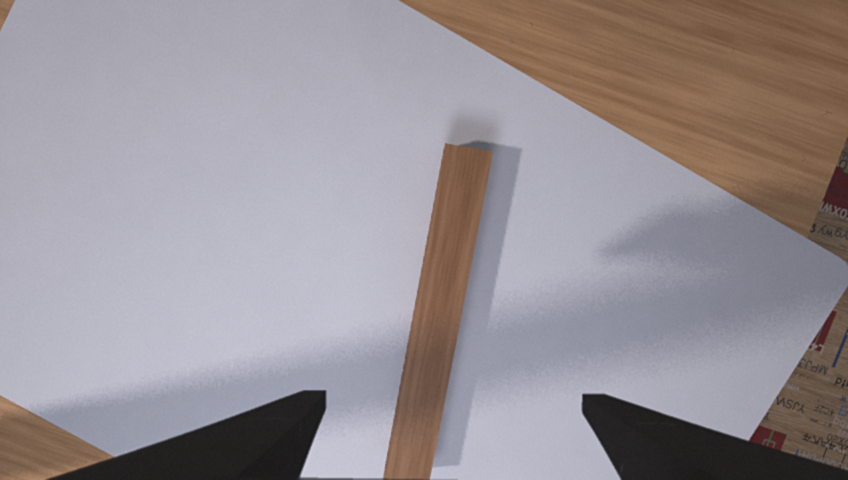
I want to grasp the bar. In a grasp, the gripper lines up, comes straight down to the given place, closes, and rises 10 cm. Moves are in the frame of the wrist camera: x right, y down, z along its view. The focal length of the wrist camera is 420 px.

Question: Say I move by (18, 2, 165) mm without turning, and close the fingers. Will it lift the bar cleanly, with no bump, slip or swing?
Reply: Yes

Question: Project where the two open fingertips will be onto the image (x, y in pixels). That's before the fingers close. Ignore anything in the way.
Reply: (402, 316) and (521, 317)
